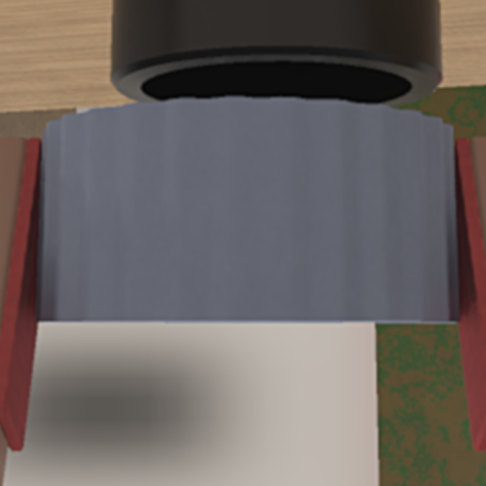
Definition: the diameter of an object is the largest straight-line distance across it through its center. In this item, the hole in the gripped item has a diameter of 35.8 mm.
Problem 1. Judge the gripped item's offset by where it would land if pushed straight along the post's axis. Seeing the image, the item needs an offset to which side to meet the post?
The right
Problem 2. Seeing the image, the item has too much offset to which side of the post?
The left
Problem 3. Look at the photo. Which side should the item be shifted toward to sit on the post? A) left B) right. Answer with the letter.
B
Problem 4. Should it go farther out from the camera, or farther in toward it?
Farther out from the camera, 2.3 mm.
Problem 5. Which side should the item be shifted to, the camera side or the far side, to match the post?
The far side, 2.3 mm.
